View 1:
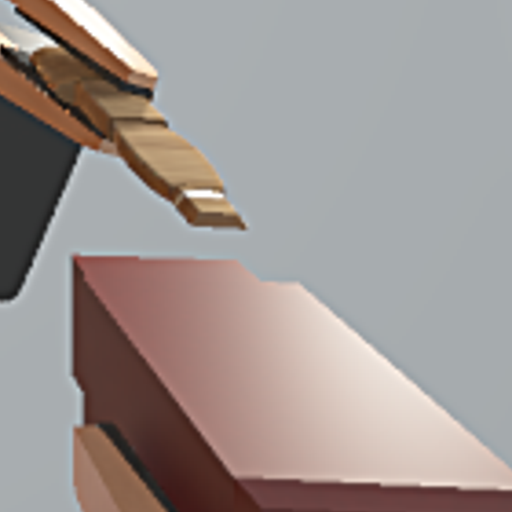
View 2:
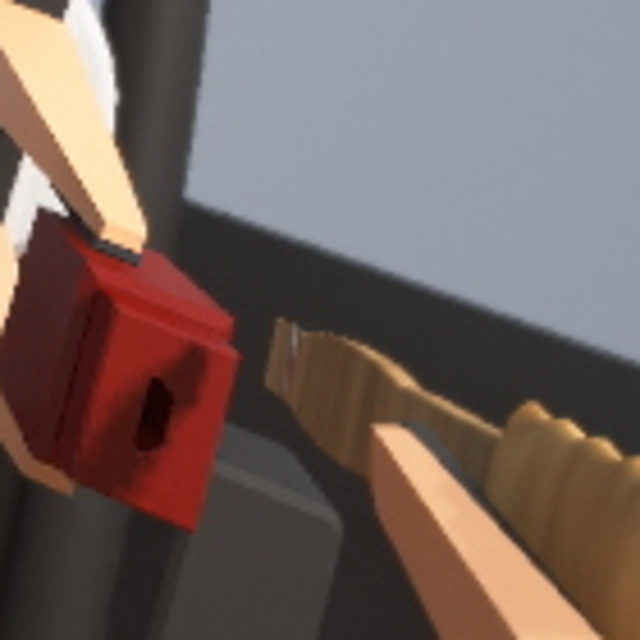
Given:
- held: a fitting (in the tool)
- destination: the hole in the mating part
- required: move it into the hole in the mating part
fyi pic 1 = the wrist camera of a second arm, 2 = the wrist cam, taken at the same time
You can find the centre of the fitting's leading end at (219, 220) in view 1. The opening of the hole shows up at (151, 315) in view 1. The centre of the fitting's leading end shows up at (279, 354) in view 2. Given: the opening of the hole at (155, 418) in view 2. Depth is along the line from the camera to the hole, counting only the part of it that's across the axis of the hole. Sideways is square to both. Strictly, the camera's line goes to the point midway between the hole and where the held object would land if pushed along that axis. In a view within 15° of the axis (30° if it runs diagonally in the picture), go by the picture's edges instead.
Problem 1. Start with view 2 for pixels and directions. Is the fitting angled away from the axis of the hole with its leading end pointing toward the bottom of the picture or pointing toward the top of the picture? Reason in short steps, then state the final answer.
Leading end at (279, 354)
30 mm back along its center line: (482, 491)
If it were straight, that would be at (452, 507)
The difference has a component of 17.4 px toward the top of the picture
At about 18.78 px/mm, that's 17.4 / 18.78 = 0.9 mm
Its back end leans asin(0.9 / 30) = 2° that way, so its leading end points toward the bottom of the picture
Answer: Down
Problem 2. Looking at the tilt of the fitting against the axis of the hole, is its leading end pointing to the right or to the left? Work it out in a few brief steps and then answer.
Leading end at (279, 354)
30 mm back along its center line: (482, 491)
If it were straight, that would be at (452, 507)
The difference has a component of 32.1 px to the right
At about 16.86 px/mm, that's 32.1 / 16.86 = 1.9 mm
Its back end leans asin(1.9 / 30) = 4° that way, so its leading end points to the left
Answer: Left
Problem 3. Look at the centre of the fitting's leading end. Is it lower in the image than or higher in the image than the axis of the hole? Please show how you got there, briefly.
Leading end at (279, 354), hole at (155, 418)
Gap along the axis ≈ 8.3 mm
Pushed straight in, it lands at (246, 324)
Its miss has a component of 96.1 px toward the top of the picture
Scale that way ≈ 12.73 px/mm
Offset = 96.1 / 12.73 = 7.5 mm
Answer: Higher
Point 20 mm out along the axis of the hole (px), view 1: (73, 220)
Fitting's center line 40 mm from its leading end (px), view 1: (89, 77)
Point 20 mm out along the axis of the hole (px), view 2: (227, 516)
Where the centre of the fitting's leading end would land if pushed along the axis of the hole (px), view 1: (264, 260)
